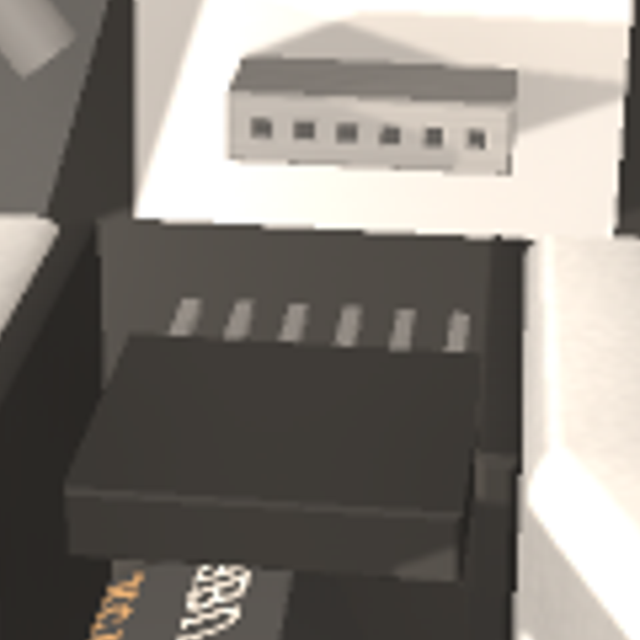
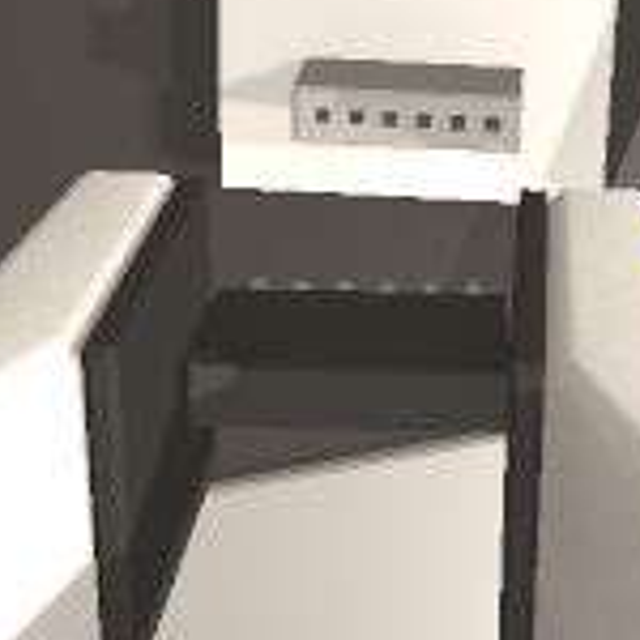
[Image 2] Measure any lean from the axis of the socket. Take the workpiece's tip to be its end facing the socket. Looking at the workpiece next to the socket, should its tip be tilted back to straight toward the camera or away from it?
Its tip should be tilted back toward the camera.

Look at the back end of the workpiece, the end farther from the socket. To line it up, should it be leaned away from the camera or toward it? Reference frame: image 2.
Away

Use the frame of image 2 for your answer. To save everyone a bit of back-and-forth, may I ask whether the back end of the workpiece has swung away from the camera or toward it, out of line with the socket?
Toward

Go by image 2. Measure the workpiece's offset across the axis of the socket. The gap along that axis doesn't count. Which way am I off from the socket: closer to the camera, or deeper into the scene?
Deeper into the scene.

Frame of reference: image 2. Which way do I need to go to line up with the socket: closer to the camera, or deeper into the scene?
Closer to the camera.

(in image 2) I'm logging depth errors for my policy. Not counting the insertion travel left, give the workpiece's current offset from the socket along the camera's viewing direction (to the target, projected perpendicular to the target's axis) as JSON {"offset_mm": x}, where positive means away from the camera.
{"offset_mm": 1.0}
